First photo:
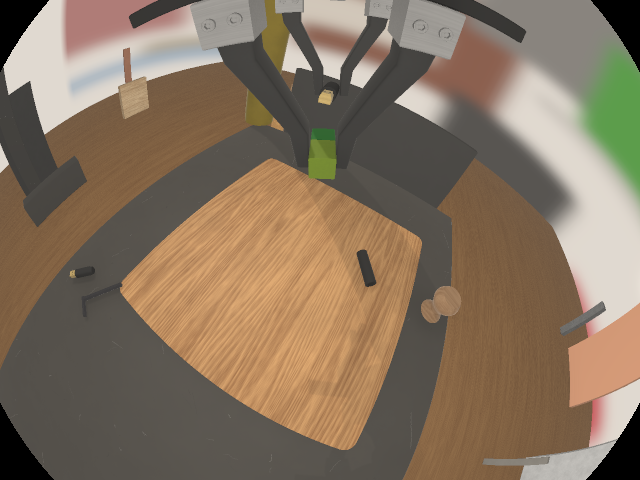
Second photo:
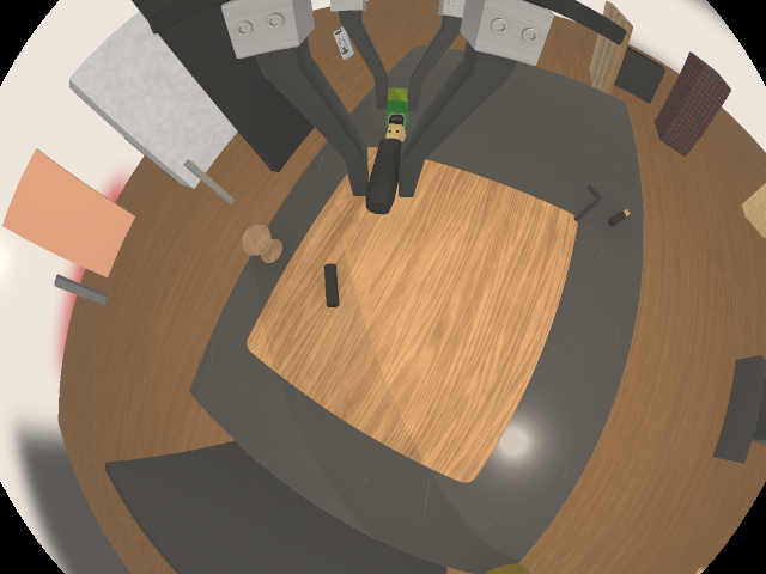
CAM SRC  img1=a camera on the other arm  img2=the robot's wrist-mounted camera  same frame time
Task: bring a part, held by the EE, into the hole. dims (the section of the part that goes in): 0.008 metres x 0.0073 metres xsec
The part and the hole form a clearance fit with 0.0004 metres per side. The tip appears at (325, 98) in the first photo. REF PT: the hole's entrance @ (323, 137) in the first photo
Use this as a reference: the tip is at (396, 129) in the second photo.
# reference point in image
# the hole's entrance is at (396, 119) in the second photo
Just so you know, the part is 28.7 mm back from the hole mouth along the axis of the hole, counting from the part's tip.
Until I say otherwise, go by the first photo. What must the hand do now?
Swing the part's back end 8 degrees left and 6 degrees toward the camera, pivoting on its tip. Twist it 10 degrees clockwise, as seen from its back end. Shift the part 14 mm away from the camera. Then guide it straight in.
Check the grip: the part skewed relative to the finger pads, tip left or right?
Left
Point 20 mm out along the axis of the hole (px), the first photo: (323, 123)
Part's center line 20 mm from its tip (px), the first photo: (329, 93)
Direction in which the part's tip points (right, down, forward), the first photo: [-0.16, 0.73, -0.66]
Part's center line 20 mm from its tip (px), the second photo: (389, 158)
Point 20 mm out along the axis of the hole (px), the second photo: (396, 140)
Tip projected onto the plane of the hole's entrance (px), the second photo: (397, 100)
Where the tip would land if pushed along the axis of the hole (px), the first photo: (324, 115)
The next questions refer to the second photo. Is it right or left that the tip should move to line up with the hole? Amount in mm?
0 mm
